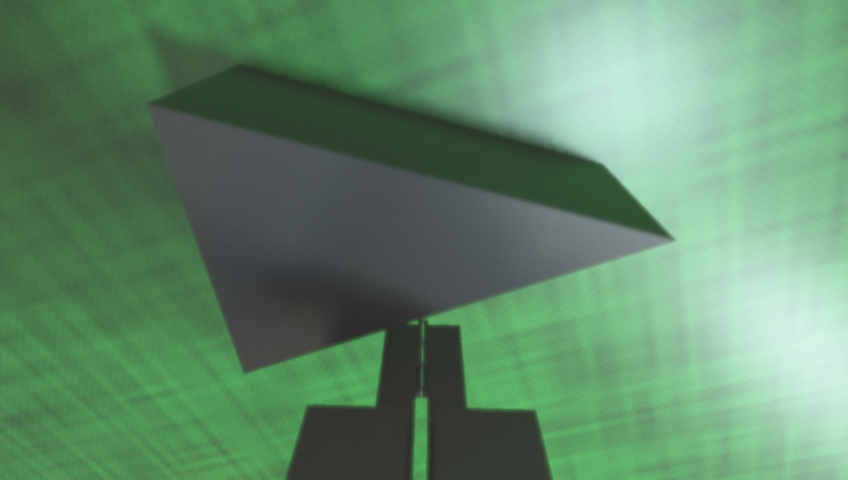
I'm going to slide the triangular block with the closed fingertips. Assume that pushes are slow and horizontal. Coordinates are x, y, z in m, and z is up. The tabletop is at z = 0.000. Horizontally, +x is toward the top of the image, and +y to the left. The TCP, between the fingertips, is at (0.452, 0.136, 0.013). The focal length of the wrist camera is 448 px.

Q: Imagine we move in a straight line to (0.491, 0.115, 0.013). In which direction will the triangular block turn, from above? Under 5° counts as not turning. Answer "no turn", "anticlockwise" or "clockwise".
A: anticlockwise

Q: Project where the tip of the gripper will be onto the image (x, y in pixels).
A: (531, 184)

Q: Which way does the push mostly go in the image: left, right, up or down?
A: up
